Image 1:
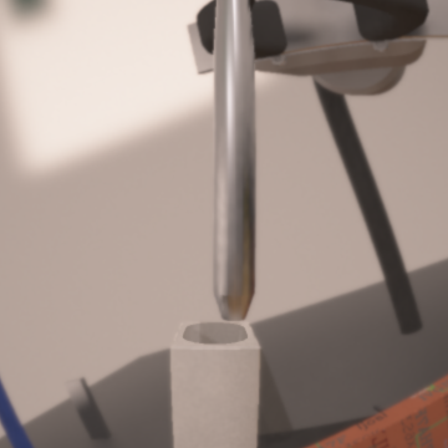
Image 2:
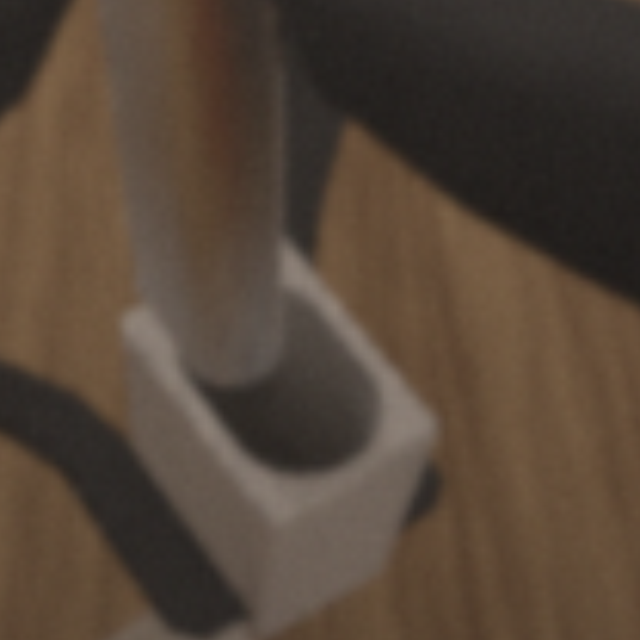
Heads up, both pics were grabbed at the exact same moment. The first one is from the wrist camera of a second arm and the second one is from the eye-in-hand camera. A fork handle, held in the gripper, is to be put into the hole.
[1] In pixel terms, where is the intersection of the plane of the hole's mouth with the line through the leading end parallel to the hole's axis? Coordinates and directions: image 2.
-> (208, 352)

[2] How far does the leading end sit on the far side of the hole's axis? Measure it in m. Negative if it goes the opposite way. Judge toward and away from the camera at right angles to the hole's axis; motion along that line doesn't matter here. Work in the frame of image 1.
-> -0.004

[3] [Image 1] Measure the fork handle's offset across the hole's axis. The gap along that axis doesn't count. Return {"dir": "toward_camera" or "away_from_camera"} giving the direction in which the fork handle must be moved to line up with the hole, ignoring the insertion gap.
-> {"dir": "away_from_camera"}

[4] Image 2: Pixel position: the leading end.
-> (209, 336)

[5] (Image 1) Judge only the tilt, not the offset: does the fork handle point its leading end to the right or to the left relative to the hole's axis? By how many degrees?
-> left, 0.1°

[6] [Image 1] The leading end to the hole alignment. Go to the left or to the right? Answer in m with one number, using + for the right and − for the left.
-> -0.003

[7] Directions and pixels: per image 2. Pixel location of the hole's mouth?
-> (277, 376)

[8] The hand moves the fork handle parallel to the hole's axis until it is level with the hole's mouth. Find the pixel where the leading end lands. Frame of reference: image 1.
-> (233, 337)

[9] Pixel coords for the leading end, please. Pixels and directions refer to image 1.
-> (233, 315)

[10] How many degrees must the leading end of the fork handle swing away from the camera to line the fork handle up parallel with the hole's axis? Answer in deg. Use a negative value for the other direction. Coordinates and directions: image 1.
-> -3.8

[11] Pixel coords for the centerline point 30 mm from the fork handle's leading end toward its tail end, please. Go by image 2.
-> (193, 112)

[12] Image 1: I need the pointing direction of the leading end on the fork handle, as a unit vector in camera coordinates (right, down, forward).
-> [0.00, 0.98, 0.18]

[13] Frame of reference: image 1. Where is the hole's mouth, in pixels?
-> (215, 331)
